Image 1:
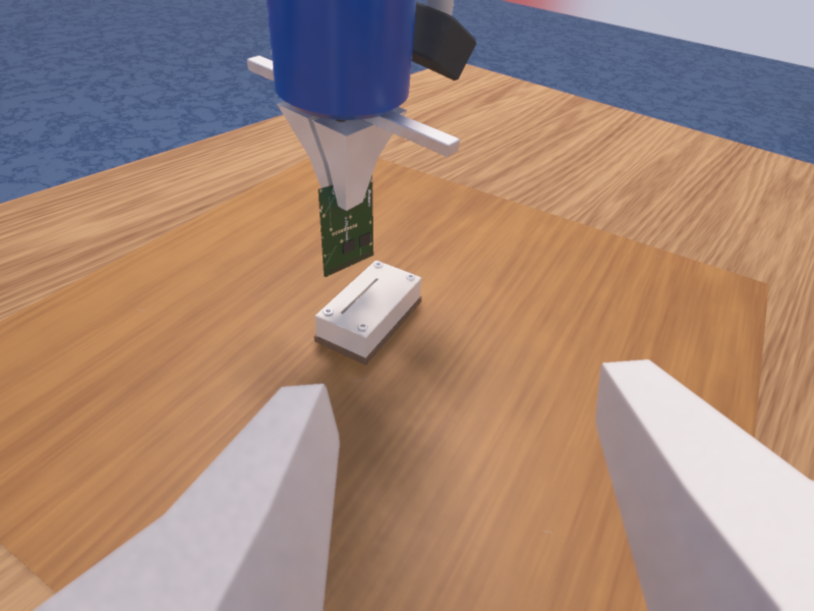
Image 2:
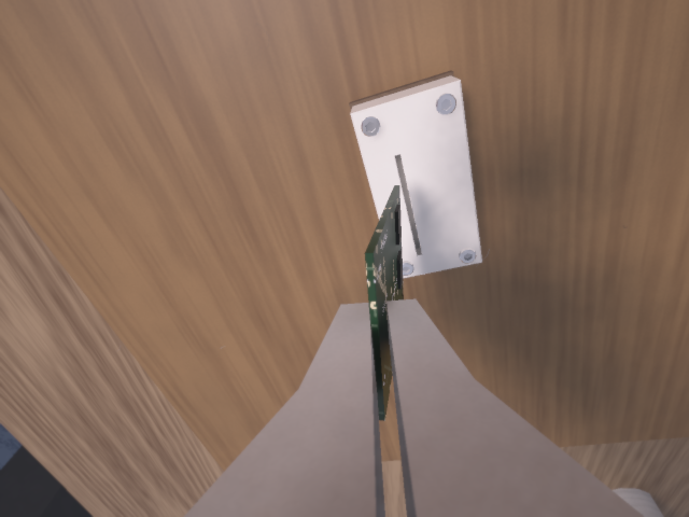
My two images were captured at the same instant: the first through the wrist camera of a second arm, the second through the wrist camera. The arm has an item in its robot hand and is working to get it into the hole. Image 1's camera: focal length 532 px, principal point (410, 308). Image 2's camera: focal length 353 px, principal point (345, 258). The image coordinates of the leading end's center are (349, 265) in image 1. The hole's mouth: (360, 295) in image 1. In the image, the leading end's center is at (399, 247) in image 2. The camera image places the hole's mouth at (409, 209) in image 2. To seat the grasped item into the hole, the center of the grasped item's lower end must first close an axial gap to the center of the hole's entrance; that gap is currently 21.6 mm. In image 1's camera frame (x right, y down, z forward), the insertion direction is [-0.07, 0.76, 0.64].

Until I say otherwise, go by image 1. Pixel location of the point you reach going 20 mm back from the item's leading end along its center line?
(348, 234)
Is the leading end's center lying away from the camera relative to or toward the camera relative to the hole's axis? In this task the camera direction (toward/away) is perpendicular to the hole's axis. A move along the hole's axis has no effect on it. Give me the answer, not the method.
Away
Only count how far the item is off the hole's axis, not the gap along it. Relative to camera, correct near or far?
Near
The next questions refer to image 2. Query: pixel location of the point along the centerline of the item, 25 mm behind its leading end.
(390, 284)
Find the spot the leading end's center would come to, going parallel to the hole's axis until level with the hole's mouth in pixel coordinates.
(395, 219)
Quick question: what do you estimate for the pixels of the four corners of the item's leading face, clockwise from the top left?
(394, 185), (399, 185), (403, 300), (399, 300)
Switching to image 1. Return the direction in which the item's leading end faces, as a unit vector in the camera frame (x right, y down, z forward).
[-0.02, 0.87, 0.49]
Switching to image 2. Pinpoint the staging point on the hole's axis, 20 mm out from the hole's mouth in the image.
(415, 234)
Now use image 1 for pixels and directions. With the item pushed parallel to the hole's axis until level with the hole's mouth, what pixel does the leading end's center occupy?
(350, 294)
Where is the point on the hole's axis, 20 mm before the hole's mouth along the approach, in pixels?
(360, 269)
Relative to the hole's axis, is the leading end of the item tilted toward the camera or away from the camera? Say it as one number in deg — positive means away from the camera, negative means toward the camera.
-11
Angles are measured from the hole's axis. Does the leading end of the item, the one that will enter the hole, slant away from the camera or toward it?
toward
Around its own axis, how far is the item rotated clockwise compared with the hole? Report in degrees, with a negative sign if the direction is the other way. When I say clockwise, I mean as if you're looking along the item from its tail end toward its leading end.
+10
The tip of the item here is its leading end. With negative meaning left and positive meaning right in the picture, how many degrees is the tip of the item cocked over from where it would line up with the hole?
2°
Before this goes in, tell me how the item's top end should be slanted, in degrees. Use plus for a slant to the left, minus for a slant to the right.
-2°
